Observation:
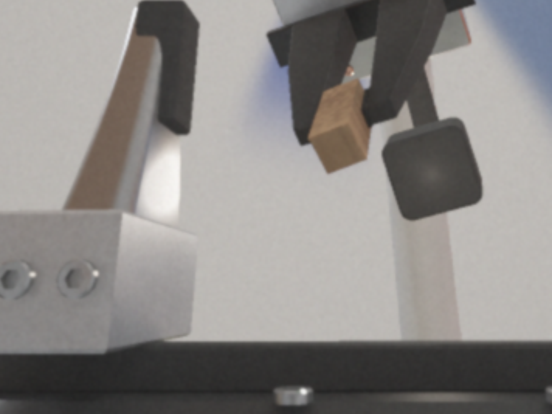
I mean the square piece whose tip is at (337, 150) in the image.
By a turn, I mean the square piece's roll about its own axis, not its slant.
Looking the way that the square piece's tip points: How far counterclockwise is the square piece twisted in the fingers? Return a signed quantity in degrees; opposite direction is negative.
-5

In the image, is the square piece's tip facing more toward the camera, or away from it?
toward
